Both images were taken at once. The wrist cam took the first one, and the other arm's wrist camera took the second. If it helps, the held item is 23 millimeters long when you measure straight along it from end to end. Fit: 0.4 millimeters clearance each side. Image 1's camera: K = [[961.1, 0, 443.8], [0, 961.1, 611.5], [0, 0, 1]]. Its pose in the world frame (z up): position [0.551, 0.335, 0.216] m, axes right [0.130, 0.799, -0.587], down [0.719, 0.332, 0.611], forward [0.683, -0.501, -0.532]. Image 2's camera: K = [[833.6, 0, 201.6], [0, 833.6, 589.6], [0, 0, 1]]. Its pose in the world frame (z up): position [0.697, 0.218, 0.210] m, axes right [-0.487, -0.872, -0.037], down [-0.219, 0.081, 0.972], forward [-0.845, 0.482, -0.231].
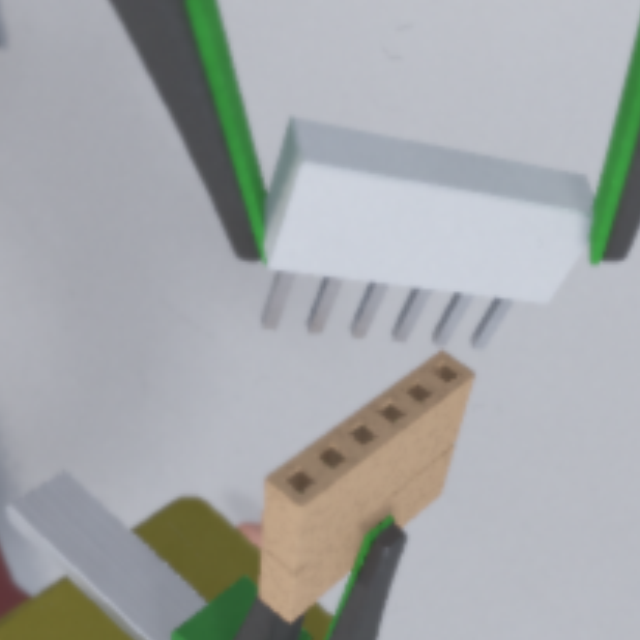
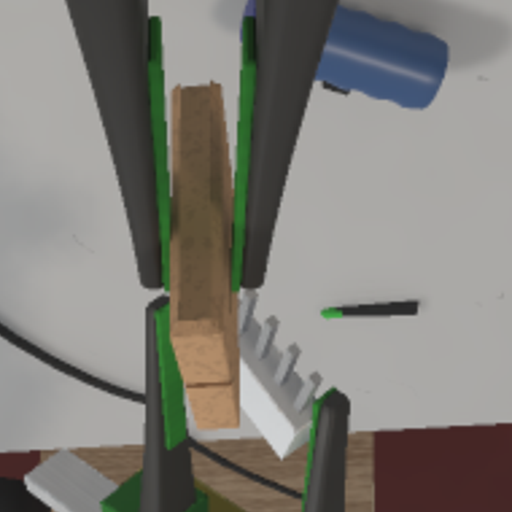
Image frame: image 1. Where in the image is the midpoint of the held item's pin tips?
x=377, y=334
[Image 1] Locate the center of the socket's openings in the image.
x=377, y=422
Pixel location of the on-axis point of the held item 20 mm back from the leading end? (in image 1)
x=444, y=195
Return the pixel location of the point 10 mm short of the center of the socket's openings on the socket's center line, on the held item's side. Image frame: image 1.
x=389, y=356
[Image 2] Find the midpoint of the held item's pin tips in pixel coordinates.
x=261, y=307
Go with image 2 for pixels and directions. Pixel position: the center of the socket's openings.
x=217, y=321
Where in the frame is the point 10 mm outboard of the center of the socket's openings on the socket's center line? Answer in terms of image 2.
x=224, y=359
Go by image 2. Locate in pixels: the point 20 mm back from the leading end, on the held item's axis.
x=242, y=368
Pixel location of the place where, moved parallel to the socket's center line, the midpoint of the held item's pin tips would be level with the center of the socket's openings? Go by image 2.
x=259, y=282
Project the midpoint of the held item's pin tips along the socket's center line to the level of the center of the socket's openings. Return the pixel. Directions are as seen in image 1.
x=371, y=373
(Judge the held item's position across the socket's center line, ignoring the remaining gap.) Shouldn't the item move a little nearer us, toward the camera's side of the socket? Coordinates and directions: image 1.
Yes
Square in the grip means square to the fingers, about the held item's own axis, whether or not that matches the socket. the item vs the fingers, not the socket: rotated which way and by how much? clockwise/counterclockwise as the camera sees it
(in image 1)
counterclockwise, 13°
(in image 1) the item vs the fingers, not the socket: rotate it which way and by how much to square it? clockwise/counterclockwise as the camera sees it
clockwise, 13°
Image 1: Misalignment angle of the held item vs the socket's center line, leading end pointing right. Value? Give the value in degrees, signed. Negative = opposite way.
-12
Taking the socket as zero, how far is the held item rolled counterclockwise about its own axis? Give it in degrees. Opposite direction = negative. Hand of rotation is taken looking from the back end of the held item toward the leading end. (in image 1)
-36
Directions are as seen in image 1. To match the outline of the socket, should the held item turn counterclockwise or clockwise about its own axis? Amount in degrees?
Counterclockwise, 36°
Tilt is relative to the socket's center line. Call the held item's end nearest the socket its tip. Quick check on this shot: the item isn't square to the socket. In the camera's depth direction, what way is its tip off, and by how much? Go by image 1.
Away from the camera, 4°
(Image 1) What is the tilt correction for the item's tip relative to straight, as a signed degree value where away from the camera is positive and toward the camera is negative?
-4°
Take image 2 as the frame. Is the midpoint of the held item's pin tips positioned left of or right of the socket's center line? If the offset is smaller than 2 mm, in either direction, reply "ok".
Right
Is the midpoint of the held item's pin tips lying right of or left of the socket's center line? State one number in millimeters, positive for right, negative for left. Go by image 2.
6.2
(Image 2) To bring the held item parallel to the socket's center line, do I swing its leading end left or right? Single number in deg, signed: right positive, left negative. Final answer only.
-12
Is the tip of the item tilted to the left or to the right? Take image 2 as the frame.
The tip is tilted to the right.
